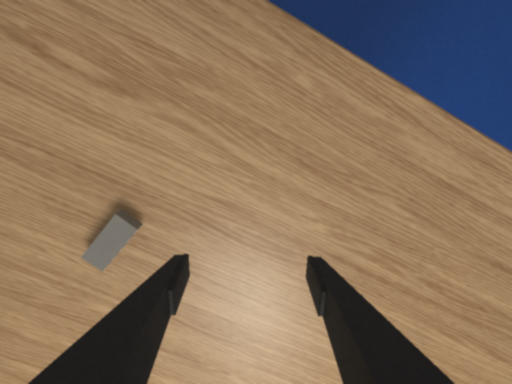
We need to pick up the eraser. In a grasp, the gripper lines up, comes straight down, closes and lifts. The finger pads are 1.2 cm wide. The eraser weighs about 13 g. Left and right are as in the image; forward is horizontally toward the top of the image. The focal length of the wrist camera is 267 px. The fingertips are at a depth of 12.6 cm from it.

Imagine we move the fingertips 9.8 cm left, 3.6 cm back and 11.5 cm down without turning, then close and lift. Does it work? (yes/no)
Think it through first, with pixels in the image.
Open fingertips: [112, 230] and [172, 231]
Their height above the table: 0.6 cm
Way in: a finger hits the eraser at [109, 238].
Answer: no
